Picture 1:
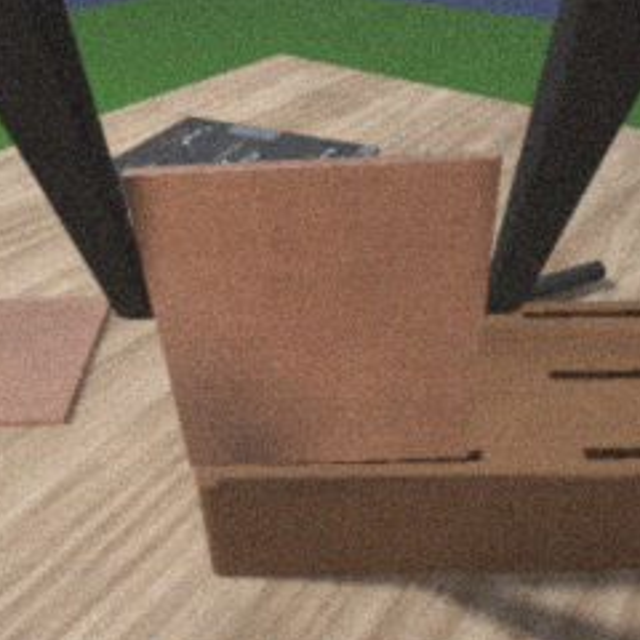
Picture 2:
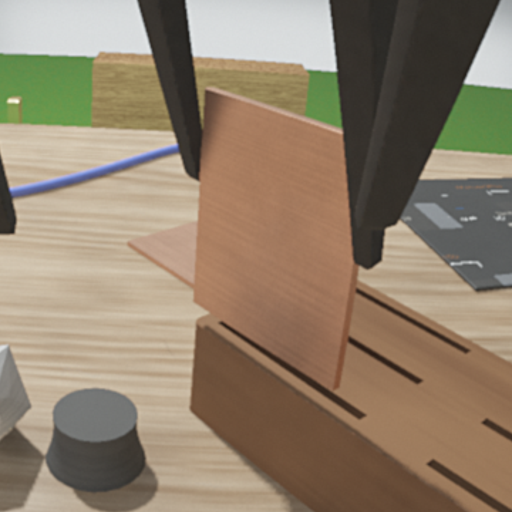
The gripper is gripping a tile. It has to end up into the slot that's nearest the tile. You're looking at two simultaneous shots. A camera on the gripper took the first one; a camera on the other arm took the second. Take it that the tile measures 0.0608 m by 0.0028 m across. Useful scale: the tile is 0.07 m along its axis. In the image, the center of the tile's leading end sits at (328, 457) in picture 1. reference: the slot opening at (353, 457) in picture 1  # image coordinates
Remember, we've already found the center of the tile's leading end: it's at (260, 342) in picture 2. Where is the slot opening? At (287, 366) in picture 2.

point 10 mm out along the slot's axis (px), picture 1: (354, 428)
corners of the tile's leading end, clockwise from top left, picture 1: (192, 458), (464, 447), (467, 457), (190, 467)
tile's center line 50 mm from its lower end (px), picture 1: (316, 266)
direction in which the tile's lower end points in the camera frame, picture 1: [0.05, 0.82, 0.57]
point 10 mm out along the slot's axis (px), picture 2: (291, 338)
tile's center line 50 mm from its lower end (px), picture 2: (276, 182)
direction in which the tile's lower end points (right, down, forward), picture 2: [-0.05, 0.93, 0.36]
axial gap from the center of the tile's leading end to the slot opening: 0.77 cm
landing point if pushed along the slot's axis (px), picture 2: (257, 363)
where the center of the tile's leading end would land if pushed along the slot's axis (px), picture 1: (328, 480)
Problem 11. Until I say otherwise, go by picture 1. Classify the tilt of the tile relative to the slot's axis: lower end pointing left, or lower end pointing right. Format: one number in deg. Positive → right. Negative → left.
2
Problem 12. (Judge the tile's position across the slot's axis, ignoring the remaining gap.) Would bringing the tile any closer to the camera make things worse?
Yes
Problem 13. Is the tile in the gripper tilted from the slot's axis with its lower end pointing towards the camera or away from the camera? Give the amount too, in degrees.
towards, 1°
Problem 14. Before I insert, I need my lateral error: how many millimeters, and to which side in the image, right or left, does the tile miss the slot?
5.9 mm, left
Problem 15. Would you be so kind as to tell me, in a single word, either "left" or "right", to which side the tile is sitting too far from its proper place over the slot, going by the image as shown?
left
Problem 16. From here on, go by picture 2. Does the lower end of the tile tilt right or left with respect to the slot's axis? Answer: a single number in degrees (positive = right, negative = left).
1
